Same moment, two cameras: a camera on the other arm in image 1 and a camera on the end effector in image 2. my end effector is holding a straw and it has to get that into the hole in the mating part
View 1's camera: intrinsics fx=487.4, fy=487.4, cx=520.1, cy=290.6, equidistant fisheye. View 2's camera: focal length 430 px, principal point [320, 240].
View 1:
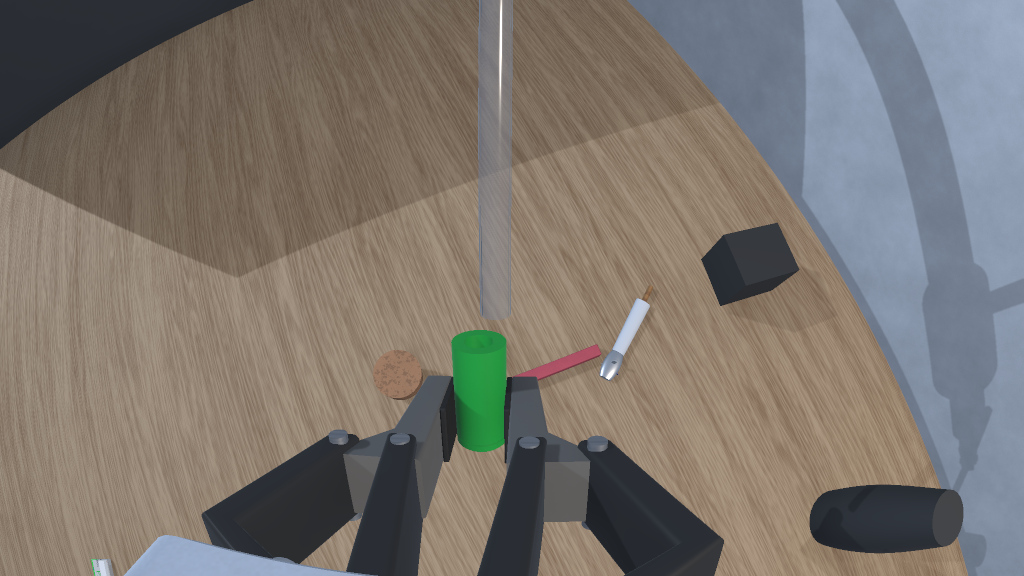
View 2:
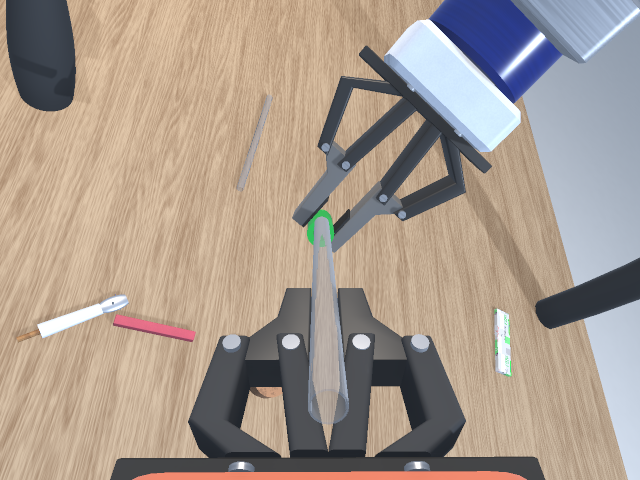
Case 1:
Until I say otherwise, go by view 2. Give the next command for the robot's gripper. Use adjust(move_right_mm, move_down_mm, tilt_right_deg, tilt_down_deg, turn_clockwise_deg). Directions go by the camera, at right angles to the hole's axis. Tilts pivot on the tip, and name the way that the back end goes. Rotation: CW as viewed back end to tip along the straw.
adjust(-0.5, 8.6, 0, 0, 0)
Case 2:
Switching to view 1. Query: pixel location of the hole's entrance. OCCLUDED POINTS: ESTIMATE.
[478, 341]
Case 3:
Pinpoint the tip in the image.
[495, 314]
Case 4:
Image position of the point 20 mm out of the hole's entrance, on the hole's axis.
[477, 274]
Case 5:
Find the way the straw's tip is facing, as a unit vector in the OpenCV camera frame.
[-0.01, 0.94, 0.34]
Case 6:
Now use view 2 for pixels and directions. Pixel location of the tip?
[321, 223]
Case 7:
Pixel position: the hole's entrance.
[320, 234]
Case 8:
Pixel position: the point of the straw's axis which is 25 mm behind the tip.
[322, 235]
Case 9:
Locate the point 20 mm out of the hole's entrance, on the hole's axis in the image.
[320, 243]
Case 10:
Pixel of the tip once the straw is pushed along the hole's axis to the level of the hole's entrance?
[321, 219]
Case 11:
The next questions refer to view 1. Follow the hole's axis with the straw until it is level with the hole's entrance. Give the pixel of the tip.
[496, 352]
